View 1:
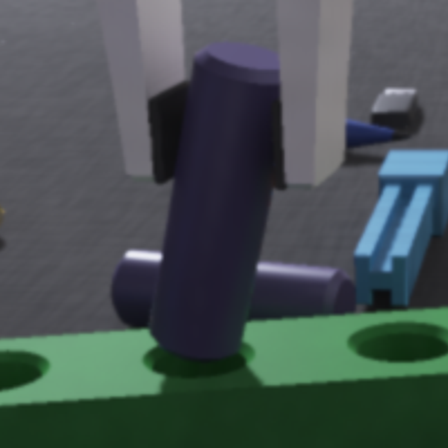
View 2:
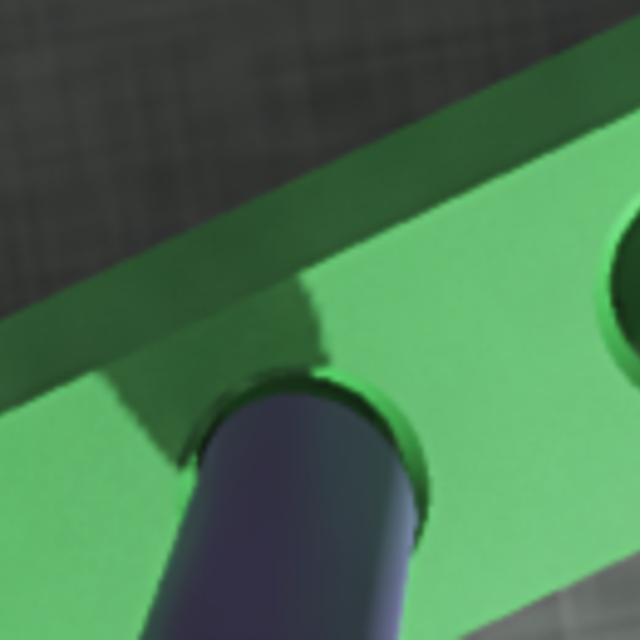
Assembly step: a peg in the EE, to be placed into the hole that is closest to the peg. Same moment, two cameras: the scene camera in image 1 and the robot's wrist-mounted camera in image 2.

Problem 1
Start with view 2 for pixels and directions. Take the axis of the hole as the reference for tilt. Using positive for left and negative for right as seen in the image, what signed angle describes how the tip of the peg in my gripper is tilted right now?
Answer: -14°
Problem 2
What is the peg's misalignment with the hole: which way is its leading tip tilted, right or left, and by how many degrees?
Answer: Right, 14 degrees
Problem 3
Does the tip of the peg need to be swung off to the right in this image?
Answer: No.
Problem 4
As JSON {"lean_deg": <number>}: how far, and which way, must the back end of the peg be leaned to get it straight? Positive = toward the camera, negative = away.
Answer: {"lean_deg": -4}
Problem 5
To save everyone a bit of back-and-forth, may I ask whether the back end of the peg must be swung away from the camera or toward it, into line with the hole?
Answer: Away
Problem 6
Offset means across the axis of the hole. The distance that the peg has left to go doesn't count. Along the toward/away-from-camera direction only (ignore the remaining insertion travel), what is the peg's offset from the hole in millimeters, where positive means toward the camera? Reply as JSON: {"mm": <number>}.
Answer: {"mm": 1.8}
